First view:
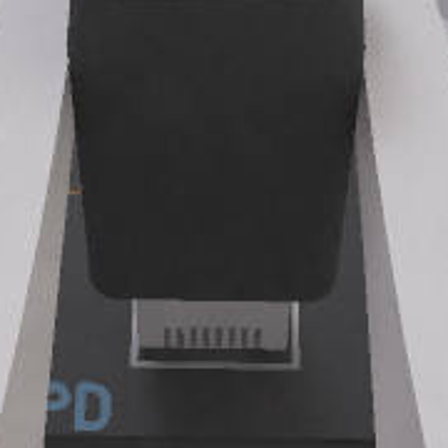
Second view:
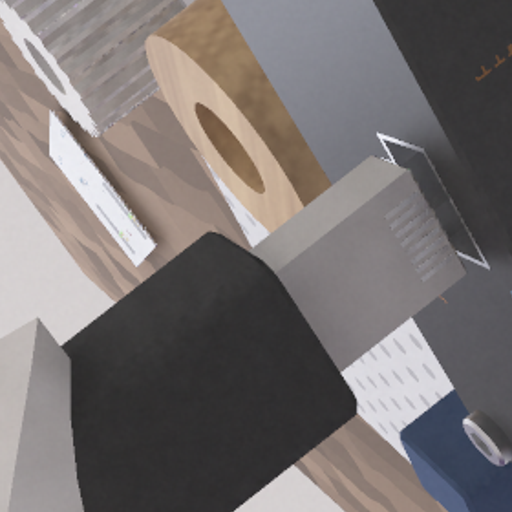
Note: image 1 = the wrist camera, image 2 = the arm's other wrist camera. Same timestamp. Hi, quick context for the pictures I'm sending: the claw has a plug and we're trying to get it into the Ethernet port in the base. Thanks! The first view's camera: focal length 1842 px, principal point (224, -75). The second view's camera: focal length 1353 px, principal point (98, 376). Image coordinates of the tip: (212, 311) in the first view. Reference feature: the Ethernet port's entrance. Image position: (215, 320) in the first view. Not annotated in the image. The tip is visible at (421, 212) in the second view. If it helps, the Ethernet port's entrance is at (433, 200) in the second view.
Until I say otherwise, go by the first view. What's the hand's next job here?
It's lined up and straight, so slide it straight in.
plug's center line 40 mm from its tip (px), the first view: (216, 19)
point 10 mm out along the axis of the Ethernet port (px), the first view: (216, 261)
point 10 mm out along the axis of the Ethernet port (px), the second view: (344, 270)
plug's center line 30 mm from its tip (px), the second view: (151, 423)
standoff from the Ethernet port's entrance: 1.5 mm
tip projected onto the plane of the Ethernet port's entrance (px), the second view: (434, 202)
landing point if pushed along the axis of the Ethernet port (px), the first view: (212, 319)
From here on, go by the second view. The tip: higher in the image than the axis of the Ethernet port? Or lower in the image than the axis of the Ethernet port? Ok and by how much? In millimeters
lower, 0.2 mm
